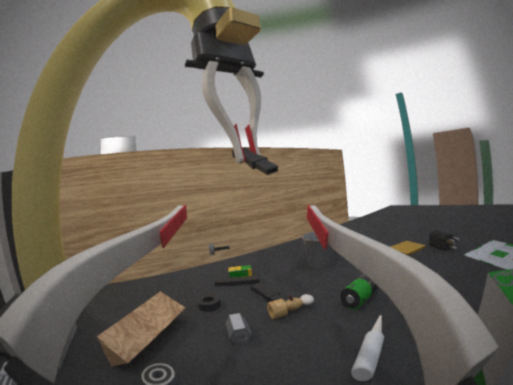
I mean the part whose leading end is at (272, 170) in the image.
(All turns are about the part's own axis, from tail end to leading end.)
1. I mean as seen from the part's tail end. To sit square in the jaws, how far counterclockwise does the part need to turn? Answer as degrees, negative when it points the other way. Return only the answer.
+15

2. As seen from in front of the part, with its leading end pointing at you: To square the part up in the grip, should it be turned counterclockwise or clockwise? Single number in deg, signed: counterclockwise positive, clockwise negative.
-15
